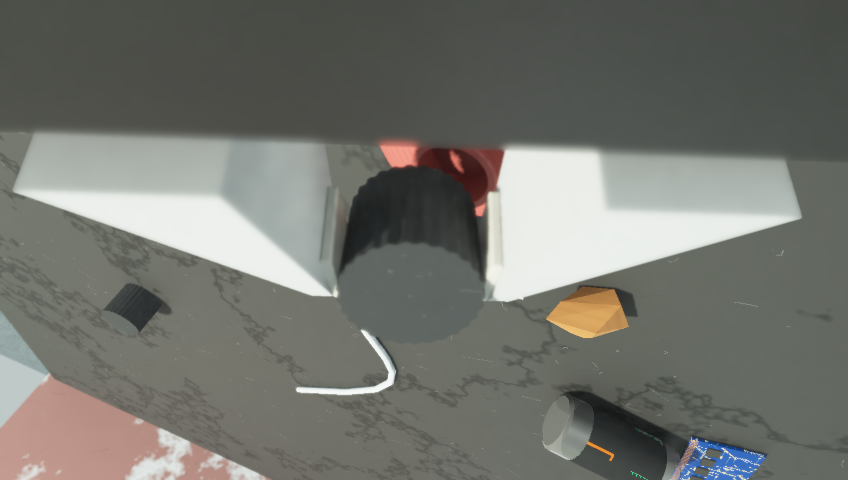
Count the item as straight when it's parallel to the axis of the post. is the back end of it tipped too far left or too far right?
right
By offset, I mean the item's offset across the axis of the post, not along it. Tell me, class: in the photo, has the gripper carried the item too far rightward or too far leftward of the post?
It has carried it too far leftward.
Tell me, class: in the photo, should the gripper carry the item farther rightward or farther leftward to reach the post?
It should carry it farther rightward.
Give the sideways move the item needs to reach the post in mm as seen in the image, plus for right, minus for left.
+4.5 mm
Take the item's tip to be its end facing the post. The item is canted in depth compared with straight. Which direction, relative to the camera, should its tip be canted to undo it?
Toward the camera
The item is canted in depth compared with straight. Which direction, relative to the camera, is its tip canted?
Away from the camera
